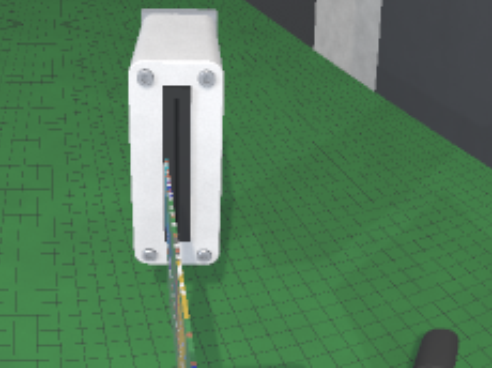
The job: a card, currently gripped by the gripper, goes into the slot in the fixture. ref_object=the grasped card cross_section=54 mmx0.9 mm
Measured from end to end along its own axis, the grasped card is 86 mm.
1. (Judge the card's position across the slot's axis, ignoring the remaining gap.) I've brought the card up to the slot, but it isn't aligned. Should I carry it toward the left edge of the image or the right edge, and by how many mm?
The right edge, 1.9 mm
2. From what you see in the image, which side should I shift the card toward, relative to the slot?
The right
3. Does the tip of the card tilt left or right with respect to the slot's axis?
left
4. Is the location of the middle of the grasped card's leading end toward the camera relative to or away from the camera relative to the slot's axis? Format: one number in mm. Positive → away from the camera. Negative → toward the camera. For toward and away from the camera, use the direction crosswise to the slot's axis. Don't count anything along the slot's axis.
4.7
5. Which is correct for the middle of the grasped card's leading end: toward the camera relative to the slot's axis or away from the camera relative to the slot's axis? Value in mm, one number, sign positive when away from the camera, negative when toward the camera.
4.7
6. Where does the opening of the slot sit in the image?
(176, 170)
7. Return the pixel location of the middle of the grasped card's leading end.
(168, 234)
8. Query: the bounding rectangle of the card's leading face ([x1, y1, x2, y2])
[164, 163, 171, 295]
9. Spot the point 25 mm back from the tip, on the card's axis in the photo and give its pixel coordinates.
(174, 290)
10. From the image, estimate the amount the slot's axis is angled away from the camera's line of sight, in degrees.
31
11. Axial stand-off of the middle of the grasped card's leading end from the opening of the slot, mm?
31.1 mm
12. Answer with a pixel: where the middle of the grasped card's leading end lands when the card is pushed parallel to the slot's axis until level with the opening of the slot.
(170, 182)
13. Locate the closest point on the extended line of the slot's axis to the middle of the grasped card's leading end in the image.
(175, 222)
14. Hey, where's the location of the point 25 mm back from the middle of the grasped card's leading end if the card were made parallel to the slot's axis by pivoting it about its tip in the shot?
(165, 289)
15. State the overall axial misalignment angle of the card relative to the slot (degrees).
5
